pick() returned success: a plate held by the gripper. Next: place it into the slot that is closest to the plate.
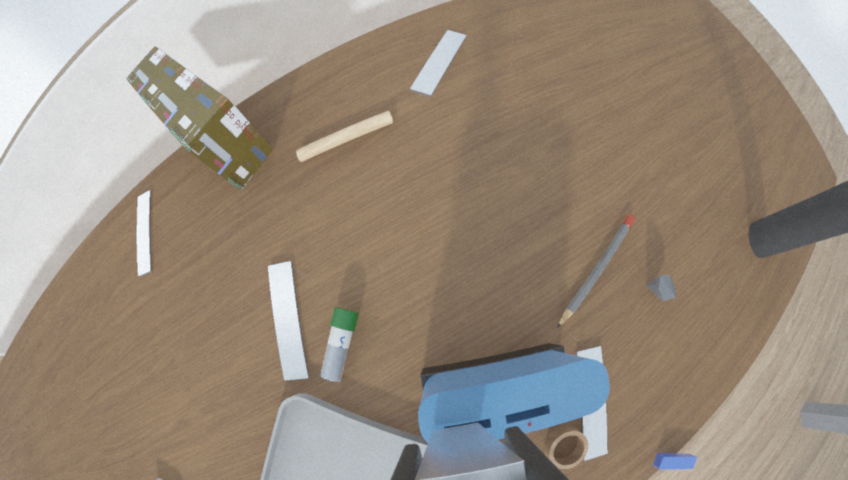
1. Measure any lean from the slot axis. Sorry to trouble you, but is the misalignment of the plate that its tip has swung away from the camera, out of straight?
Yes
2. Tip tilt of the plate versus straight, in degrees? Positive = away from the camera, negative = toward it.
+12°
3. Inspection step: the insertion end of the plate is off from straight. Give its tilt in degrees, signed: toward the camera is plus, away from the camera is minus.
-12°
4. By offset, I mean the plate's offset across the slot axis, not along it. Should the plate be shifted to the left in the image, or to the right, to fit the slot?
It should be shifted to the right.
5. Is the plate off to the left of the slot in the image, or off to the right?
It's off to the left.
